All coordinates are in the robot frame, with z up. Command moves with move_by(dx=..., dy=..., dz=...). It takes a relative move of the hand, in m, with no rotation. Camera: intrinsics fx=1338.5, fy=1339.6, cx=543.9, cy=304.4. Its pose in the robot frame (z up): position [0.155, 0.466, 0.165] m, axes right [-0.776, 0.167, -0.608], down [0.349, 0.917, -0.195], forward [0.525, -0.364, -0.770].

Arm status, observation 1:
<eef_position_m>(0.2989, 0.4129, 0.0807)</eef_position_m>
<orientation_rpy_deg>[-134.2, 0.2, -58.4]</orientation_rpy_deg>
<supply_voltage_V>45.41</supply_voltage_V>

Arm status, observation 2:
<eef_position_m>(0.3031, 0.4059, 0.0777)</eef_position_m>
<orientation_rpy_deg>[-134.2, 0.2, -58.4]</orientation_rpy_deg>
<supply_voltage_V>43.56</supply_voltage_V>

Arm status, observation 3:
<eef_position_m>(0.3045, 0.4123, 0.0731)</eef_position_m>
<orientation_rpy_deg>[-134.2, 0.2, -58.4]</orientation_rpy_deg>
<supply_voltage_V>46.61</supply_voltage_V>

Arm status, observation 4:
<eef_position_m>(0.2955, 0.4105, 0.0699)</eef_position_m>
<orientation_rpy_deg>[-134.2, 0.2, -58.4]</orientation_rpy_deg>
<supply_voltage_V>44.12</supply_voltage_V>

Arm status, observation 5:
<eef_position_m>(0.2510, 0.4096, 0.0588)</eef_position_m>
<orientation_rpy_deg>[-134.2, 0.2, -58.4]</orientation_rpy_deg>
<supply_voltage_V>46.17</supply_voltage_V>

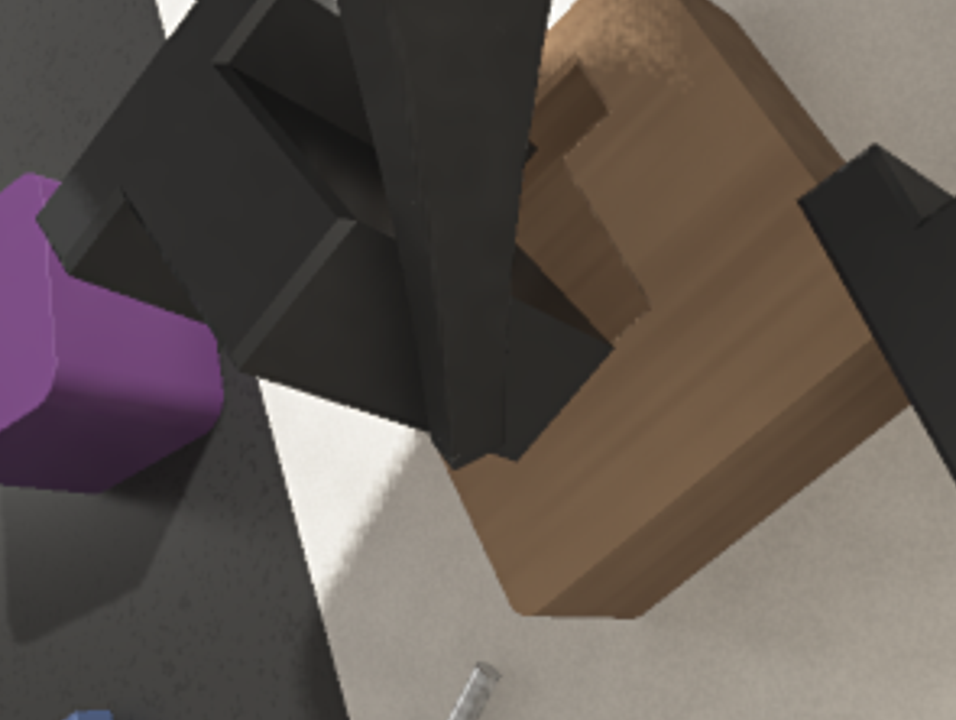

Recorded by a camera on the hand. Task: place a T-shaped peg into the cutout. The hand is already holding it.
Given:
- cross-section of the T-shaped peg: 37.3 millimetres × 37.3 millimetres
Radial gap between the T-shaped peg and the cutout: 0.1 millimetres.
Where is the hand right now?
(0.2510, 0.4096, 0.0588)
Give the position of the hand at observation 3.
(0.3045, 0.4123, 0.0731)
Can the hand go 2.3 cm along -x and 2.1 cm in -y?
move_by(dx=-0.0230, dy=-0.0210, dz=0.0000)
